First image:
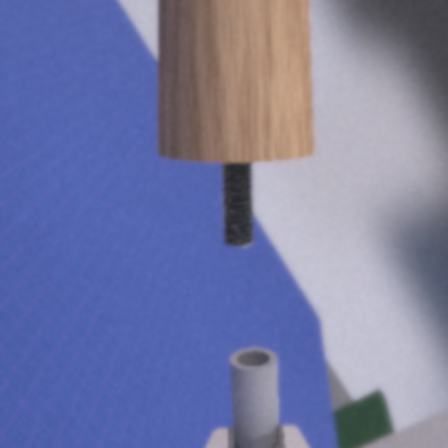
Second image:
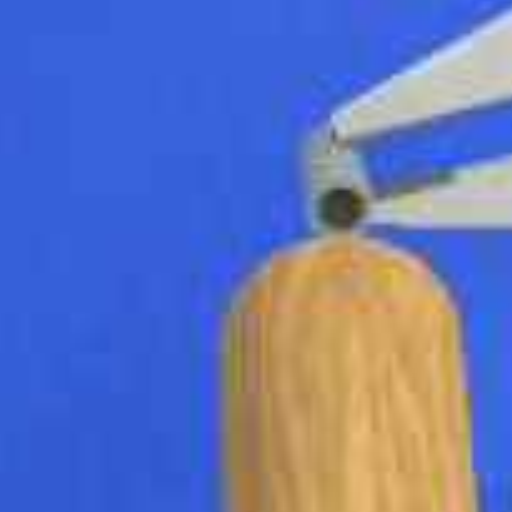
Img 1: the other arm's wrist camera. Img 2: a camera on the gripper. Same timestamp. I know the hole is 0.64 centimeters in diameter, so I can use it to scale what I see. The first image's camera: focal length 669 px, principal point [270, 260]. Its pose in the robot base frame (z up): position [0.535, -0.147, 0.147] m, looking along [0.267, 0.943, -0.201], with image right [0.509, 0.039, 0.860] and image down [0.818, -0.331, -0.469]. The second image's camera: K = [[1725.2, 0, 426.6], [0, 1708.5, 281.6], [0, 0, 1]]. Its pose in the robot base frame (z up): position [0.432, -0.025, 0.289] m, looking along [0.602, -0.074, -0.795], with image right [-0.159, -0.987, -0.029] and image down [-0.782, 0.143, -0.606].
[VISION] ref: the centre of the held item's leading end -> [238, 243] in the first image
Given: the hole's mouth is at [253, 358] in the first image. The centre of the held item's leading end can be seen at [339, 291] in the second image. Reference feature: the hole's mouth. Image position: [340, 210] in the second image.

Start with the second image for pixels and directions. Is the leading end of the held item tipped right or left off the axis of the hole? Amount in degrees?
Right, 3 degrees

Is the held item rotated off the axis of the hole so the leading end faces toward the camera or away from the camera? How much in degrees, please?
Away, 1 degree

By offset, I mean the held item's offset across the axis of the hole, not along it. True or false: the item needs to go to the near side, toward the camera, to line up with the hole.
True

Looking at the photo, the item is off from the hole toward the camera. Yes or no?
No
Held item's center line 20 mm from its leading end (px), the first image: [236, 133]
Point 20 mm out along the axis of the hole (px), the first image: [250, 260]
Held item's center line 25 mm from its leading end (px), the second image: [343, 377]
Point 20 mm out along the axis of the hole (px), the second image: [353, 264]
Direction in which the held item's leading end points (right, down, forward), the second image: [-0.06, -0.38, 0.92]
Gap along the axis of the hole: 22.6 mm
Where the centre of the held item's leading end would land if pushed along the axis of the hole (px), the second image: [326, 227]
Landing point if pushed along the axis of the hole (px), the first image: [242, 353]
